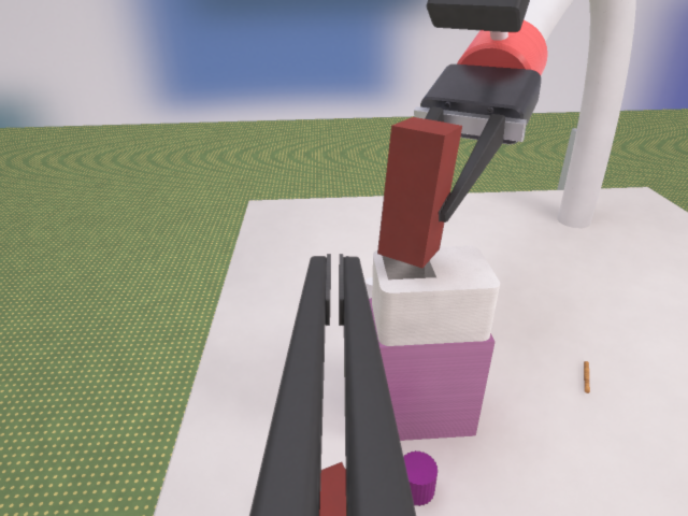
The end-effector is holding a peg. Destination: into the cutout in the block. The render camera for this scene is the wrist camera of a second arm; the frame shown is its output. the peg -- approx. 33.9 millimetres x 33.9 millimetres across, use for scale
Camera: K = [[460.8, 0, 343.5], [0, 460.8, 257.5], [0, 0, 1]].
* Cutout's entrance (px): [408, 265]
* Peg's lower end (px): [409, 251]
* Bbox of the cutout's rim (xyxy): [381, 252, 436, 279]
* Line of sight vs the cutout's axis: 58°
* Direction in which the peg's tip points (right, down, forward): [-0.06, 0.87, 0.48]
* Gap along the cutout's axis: 11.8 mm
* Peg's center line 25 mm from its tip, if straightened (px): [411, 220]
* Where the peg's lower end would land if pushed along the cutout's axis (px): [408, 265]
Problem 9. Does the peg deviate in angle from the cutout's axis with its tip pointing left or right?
Left
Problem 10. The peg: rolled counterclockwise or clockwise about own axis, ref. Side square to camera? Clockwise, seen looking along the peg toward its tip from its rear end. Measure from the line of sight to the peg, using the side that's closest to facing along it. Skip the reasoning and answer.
Clockwise
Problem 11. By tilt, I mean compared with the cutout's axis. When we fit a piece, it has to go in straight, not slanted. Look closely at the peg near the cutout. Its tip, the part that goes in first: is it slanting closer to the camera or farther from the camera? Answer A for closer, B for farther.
A
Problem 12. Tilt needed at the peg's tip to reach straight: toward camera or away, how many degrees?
Away, 3°
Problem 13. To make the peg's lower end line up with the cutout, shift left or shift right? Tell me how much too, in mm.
0.0 mm
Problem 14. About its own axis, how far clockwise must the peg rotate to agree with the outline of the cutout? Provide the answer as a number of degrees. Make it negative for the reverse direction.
-34
